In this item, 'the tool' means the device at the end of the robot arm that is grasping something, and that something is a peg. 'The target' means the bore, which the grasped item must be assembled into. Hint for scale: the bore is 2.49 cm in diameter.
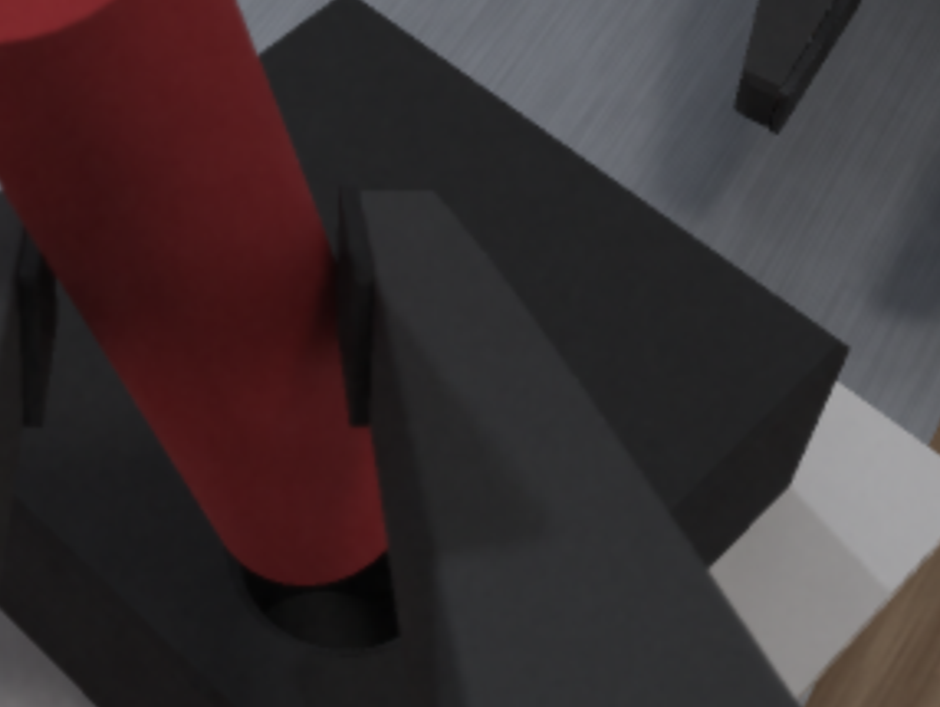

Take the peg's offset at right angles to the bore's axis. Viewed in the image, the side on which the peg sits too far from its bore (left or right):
Left
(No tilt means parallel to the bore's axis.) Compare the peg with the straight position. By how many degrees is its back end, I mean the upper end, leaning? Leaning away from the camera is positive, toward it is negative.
-9°
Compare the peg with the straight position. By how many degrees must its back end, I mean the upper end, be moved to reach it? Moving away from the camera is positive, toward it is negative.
+9°
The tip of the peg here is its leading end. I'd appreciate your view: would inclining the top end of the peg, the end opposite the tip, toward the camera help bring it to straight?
No
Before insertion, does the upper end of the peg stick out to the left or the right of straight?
left
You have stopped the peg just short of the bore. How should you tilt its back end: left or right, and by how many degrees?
Right, 12°
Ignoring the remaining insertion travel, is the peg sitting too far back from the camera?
Yes.
